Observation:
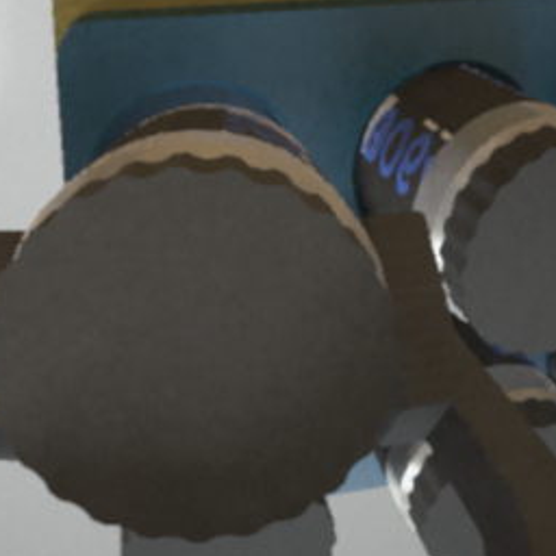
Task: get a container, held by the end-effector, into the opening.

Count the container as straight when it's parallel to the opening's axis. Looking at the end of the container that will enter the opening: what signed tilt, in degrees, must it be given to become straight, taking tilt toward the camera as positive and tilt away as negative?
12°
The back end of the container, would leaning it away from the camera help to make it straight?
Yes
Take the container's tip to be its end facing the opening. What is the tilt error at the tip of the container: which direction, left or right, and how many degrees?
Right, 5°
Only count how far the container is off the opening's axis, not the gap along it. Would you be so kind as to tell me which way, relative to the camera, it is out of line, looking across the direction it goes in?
Toward the camera
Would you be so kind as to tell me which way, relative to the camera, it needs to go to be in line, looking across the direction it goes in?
Away from the camera
